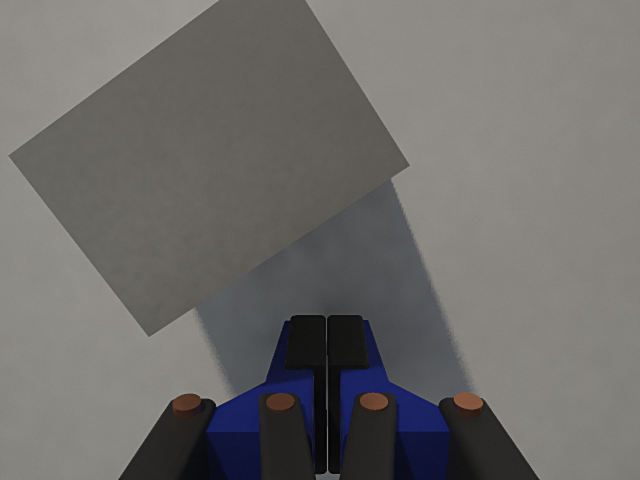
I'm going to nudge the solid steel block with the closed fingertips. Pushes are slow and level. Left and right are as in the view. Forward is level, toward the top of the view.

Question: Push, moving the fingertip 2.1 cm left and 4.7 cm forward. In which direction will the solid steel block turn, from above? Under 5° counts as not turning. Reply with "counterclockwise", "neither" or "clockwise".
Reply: clockwise
